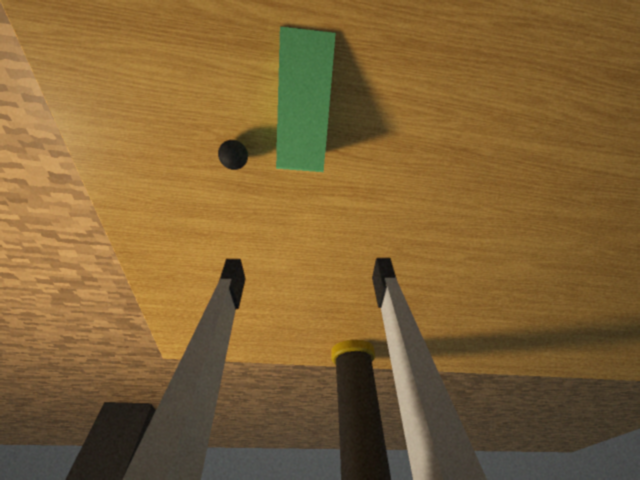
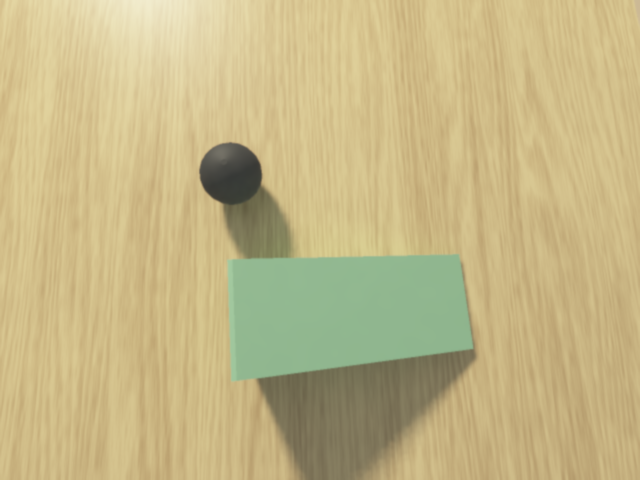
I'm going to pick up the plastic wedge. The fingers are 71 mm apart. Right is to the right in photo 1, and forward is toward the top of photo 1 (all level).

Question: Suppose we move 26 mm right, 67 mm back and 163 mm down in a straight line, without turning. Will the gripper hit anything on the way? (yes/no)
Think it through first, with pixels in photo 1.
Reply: Path of the gripper's tip: [309, 268] to [334, 202]
Height above the table: 186 mm to 23 mm
Nothing is in the way.
Answer: no
